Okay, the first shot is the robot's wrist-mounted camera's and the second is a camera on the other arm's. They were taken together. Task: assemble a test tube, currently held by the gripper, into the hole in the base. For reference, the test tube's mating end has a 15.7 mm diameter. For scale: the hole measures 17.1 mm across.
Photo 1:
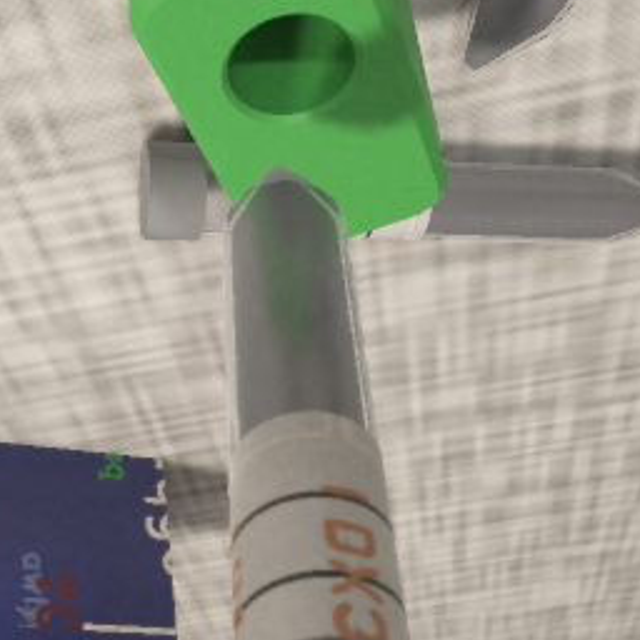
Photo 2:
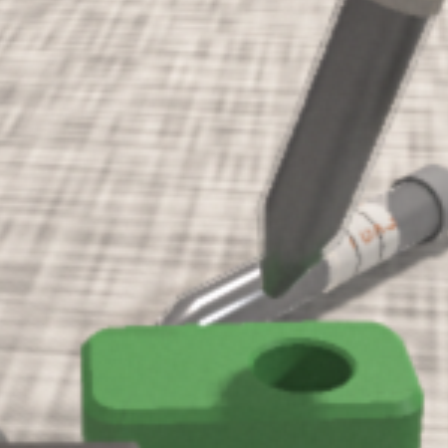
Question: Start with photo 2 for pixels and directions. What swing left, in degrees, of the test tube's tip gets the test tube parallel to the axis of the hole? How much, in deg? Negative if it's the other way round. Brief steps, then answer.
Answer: Tip at (271, 291)
50 mm back along its center line: (377, 30)
If it were straight, that would be at (282, 13)
The difference has a component of 95.9 px right
At about 6.35 px/mm, that's 95.9 / 6.35 = 15.1 mm
Its tail end leans asin(15.1 / 50) = 18° that way, so its tip points left
So: -18
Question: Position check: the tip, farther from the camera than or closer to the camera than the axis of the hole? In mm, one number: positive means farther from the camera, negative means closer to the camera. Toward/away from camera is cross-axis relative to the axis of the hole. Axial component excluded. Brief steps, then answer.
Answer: Photo 2: tip at (271, 291), hole at (302, 364)
Photo 1: tip at (278, 176), hole at (292, 71)
Let g be the gap along the axis, d the offset away from photo 2's camera, and s the offset to the right in photo 2
s ≈ -5.9 mm
In photo 2 it looks 12.1 mm out along the axis: 0.86 g + 0.51 d + 0.01 s = 12.1
In photo 1 it looks -4.0 mm across the axis (right is positive): -1.0 d - 0.05 s = -4.0
Solving: g = 11.6 mm, d = 4.3 mm
So: 4.3
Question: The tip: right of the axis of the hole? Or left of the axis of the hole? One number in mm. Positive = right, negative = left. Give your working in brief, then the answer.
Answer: Tip at (271, 291), hole at (302, 364)
Gap along the axis ≈ 11.6 mm
Pushed straight in, it lands at (269, 350)
Its miss has a component of 34.1 px left
Scale that way ≈ 5.8 px/mm
Offset = 34.1 / 5.8 = 5.9 mm
So: -5.9
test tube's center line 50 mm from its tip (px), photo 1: (301, 428)
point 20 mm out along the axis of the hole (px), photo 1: (311, 188)
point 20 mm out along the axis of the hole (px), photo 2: (307, 261)
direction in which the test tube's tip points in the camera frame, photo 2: [-0.31, 0.84, 0.44]
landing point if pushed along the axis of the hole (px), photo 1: (268, 110)
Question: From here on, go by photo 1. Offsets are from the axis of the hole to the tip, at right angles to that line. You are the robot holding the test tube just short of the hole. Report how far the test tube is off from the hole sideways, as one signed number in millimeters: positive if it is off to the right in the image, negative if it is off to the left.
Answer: -3.9 mm
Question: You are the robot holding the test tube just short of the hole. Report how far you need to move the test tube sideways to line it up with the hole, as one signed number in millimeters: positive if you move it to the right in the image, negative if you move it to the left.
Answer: +3.9 mm
